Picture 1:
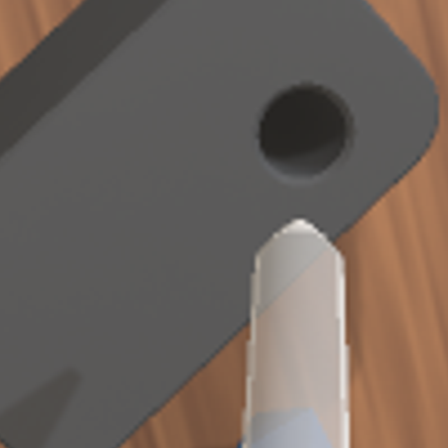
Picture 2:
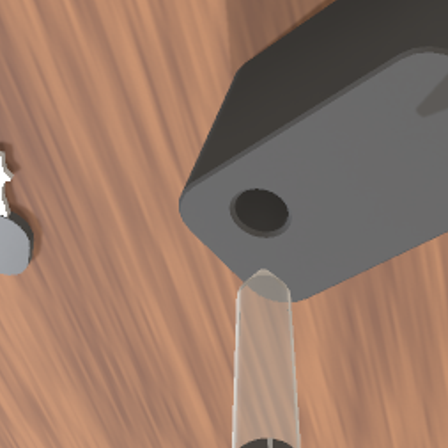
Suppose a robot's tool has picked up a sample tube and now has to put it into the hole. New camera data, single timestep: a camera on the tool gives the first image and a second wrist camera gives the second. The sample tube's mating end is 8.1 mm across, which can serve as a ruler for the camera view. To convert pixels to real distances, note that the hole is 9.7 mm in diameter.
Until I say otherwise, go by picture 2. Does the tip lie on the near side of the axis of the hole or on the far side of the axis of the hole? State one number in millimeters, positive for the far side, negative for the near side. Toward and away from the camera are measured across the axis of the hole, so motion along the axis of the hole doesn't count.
-5.7
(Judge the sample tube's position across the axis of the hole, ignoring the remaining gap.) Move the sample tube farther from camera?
Yes
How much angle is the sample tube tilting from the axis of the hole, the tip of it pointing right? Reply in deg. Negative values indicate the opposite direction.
-9
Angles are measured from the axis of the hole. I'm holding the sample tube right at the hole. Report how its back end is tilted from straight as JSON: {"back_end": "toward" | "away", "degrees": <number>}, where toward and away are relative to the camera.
{"back_end": "toward", "degrees": 17}
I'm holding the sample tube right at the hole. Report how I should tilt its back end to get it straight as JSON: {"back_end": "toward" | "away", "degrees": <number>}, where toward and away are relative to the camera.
{"back_end": "away", "degrees": 17}
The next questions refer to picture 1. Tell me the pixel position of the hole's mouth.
(304, 135)
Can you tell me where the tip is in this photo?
(299, 229)
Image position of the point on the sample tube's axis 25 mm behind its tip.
(297, 382)
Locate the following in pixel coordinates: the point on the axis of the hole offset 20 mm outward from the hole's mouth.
(349, 178)
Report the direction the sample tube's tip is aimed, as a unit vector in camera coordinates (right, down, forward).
[0.00, -0.44, 0.90]
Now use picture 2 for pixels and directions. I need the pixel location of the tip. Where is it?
(263, 274)
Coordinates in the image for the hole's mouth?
(260, 213)
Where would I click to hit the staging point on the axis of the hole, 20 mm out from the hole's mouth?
(233, 292)
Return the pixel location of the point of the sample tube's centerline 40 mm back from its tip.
(266, 442)
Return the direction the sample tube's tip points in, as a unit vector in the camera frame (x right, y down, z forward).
[0.00, -0.44, 0.90]
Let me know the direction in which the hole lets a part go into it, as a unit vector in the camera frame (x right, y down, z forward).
[0.22, -0.63, 0.74]
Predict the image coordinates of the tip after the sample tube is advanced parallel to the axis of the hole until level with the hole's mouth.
(288, 196)
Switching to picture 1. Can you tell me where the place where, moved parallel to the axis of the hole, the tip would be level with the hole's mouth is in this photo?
(260, 180)
